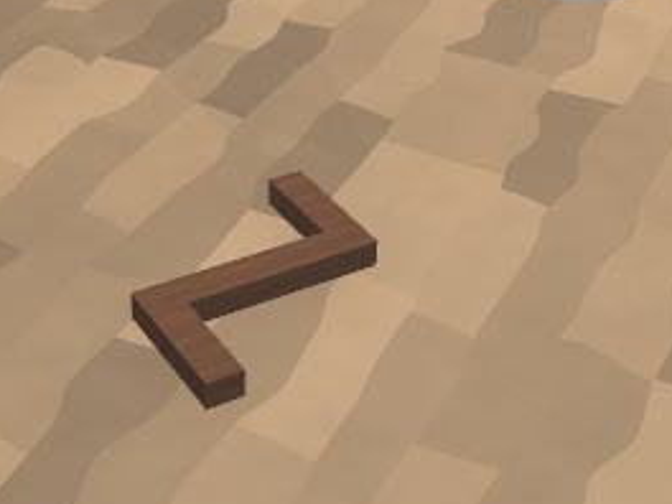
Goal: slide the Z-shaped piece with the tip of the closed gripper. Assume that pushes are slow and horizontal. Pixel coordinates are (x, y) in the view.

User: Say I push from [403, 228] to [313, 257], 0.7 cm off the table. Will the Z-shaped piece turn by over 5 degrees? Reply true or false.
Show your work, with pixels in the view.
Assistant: In the view, it goes mostly left.
The center of mass is at [258, 278].
The push's line passes through the center of mass.
Pushing left, through the center of mass, slides it with almost no turn.
Answer: false
